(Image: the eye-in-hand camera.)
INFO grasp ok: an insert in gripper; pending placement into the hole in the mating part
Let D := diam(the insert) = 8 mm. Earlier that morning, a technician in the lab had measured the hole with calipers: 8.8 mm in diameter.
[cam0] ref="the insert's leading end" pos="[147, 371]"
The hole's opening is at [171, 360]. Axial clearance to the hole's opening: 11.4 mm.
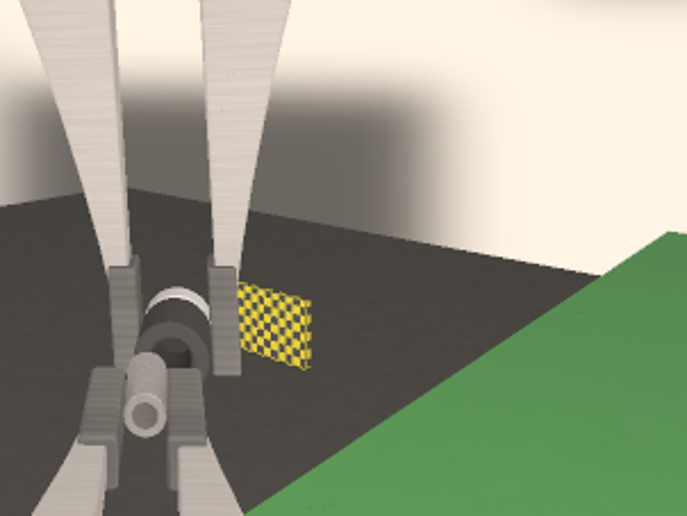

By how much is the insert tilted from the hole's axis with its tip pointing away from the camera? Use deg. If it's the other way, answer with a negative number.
2
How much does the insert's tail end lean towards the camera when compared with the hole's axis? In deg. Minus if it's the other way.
2
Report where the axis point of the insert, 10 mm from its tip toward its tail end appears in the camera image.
[146, 394]
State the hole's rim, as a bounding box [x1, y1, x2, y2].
[151, 340, 191, 380]
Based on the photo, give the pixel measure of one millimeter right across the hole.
4.7
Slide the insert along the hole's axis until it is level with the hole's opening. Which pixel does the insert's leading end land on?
[153, 348]
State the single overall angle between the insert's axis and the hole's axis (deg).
5
